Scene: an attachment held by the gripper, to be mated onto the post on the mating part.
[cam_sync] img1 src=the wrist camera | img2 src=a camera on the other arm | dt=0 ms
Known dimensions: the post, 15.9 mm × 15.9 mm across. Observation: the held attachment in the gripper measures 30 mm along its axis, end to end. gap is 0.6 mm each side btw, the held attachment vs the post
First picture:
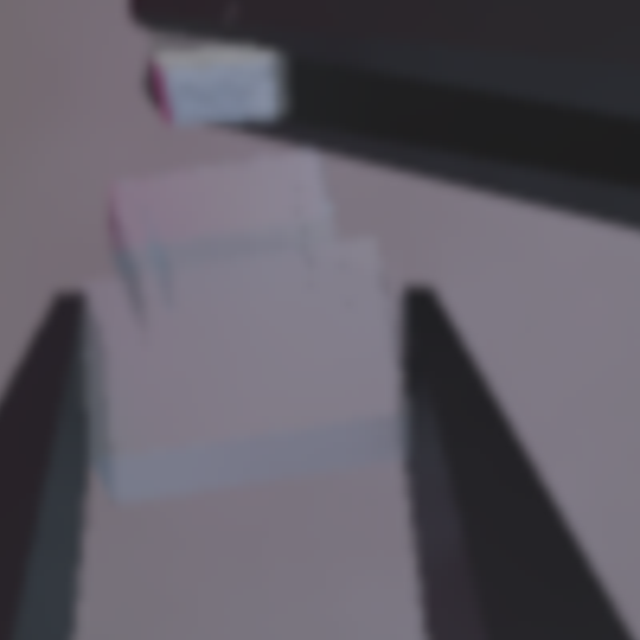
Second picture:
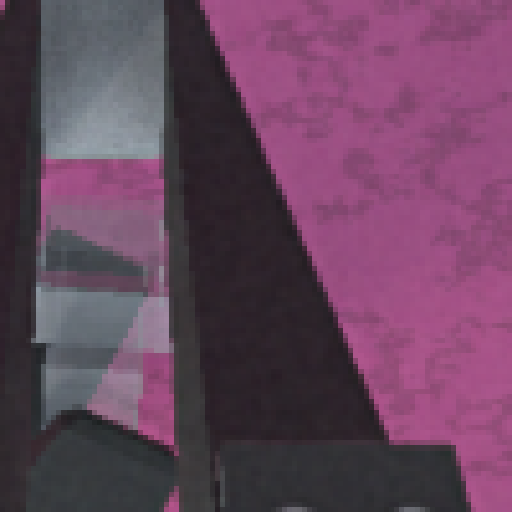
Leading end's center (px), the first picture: (227, 219)
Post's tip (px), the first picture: (221, 93)
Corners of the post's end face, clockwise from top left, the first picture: (163, 69), (271, 60), (276, 117), (174, 125)
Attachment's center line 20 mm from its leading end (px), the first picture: (246, 373)
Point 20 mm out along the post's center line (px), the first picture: (228, 238)
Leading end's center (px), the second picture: (102, 240)
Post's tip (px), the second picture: (102, 133)
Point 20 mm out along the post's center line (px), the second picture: (102, 254)
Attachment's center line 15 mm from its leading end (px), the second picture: (98, 330)
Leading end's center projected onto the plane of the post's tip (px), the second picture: (102, 133)
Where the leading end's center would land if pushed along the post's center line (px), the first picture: (221, 94)

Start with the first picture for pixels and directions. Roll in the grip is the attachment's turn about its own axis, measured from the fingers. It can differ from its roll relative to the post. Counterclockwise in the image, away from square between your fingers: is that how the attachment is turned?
Yes

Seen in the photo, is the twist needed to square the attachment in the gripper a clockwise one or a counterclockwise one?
It's a clockwise twist.

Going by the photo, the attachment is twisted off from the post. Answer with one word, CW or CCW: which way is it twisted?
CCW

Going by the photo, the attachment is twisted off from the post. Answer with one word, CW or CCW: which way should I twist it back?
CW

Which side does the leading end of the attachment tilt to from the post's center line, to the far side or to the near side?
Far side

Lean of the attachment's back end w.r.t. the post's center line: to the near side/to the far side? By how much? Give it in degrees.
3° to the near side

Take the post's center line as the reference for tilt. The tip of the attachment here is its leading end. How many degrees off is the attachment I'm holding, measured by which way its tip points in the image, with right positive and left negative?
-3°

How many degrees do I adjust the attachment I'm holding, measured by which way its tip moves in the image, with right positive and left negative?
3°
